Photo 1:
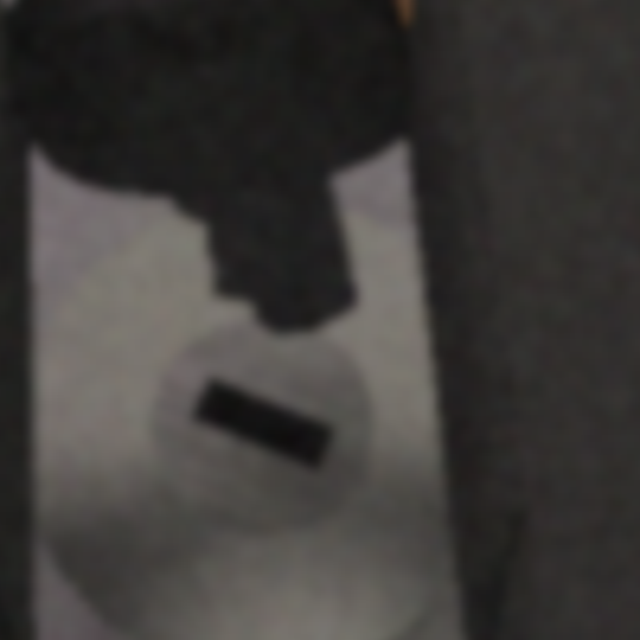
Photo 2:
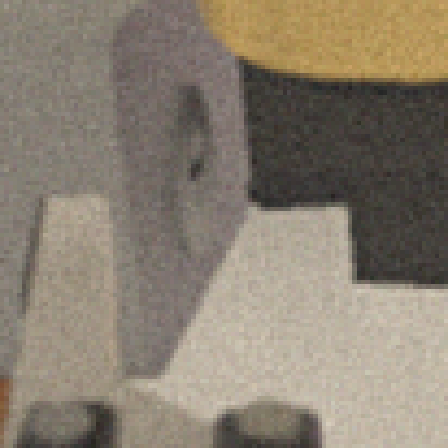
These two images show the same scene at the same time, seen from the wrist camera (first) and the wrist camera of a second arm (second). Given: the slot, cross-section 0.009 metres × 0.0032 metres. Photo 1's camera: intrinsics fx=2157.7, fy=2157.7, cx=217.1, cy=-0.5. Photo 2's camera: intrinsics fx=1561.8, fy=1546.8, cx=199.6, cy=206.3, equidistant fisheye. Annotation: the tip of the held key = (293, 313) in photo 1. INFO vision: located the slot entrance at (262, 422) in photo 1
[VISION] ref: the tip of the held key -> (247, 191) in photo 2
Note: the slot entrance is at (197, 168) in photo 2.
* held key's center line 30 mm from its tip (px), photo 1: (215, 76)
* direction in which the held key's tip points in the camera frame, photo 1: [0.16, 0.52, 0.84]
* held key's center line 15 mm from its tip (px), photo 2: (328, 185)
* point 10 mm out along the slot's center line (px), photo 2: (249, 166)
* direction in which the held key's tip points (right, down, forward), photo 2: [-0.99, 0.06, 0.14]
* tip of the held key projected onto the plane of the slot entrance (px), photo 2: (199, 192)
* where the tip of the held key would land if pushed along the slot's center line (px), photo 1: (298, 363)

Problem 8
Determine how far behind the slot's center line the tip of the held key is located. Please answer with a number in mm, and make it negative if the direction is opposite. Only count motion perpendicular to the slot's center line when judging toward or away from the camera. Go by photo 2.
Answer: 0.9

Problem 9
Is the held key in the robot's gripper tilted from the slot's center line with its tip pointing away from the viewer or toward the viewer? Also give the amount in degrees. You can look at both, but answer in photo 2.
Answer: toward, 6°

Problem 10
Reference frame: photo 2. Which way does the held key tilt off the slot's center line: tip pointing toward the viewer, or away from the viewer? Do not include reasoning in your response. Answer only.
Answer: toward

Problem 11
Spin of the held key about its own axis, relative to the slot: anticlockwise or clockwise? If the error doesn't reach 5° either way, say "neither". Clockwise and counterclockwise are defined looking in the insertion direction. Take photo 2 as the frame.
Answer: anticlockwise
